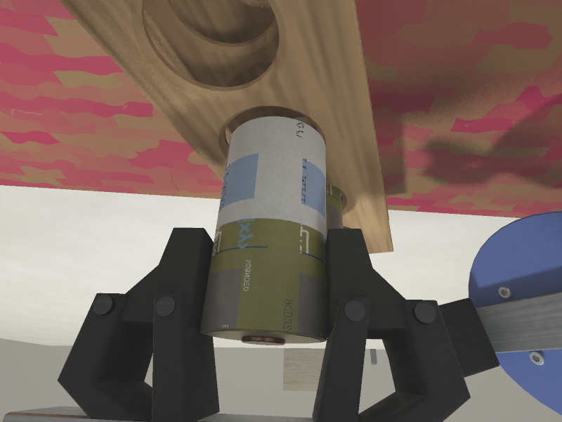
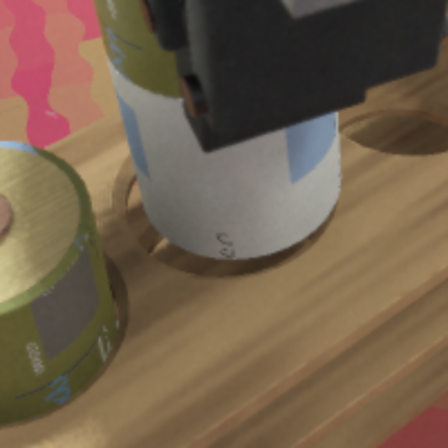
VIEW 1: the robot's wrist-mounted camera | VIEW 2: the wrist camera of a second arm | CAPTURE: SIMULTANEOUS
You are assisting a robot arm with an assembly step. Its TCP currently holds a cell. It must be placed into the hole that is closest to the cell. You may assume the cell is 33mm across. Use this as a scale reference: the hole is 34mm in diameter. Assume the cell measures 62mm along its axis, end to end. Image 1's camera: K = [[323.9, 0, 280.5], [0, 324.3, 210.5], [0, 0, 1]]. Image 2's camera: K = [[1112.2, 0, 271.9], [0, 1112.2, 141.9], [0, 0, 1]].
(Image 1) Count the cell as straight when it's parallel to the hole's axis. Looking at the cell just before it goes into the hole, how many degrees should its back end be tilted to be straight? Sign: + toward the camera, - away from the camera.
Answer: +3°
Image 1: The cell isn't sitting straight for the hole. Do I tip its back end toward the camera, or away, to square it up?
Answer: Toward
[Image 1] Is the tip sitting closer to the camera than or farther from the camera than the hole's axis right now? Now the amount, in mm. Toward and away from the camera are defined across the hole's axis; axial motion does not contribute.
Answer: Closer, 2 mm
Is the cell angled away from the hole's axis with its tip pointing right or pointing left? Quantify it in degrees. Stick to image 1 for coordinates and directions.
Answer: Right, 1 degree
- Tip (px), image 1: (277, 149)
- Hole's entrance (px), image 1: (272, 146)
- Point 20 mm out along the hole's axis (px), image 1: (269, 194)
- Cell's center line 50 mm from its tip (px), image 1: (266, 295)
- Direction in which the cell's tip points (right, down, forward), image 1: [0.05, -0.90, 0.44]
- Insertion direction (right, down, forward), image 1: [0.04, -0.87, 0.49]
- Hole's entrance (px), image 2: (225, 189)
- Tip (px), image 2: (241, 182)
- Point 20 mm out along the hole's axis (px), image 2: (217, 103)
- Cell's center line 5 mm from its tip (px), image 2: (238, 161)
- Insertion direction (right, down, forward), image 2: [0.03, 0.70, 0.71]
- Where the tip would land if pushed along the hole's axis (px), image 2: (242, 194)
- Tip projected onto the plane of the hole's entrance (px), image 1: (277, 142)
